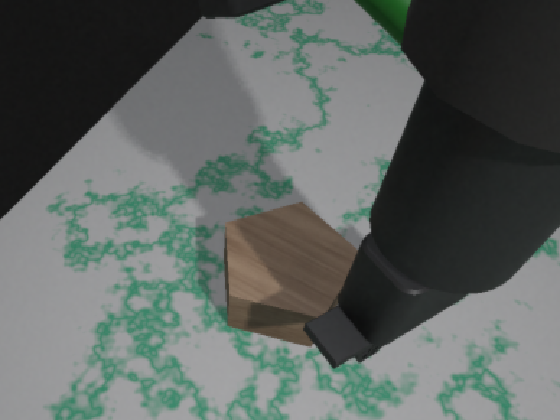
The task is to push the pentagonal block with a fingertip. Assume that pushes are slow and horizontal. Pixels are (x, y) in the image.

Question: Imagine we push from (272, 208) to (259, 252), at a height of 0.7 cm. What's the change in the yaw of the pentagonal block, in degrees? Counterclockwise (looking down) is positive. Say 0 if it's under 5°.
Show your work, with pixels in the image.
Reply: In the image, it goes mostly down.
The center of mass is at (284, 273). Projected to the push's height, it's at (281, 283).
The push's line passes left of the center of mass.
Pushing down, left of the center of mass, turns it counterclockwise.
Answer: 11
